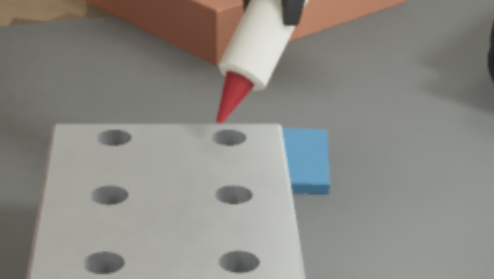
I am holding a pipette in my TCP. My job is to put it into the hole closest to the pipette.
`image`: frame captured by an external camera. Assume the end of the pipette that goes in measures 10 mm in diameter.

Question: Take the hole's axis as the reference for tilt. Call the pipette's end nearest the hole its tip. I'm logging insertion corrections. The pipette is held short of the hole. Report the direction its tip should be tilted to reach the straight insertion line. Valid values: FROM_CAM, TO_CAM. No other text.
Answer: FROM_CAM
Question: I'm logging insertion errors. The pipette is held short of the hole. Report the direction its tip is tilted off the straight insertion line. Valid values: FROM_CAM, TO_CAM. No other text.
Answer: TO_CAM
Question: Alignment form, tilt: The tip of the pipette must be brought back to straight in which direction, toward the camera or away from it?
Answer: The tip must be brought back 42° away from the camera.
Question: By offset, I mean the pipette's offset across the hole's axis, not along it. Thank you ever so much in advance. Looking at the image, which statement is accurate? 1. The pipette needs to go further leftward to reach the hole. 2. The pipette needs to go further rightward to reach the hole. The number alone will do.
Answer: 2
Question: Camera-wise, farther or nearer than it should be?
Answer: Nearer
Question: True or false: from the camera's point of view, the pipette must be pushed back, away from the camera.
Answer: True
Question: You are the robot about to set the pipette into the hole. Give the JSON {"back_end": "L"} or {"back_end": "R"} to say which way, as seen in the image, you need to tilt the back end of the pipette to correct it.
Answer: {"back_end": "L"}
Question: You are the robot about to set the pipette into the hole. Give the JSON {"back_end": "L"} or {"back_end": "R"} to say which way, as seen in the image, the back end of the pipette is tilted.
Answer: {"back_end": "R"}
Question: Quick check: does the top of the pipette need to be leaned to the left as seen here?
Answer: Yes.
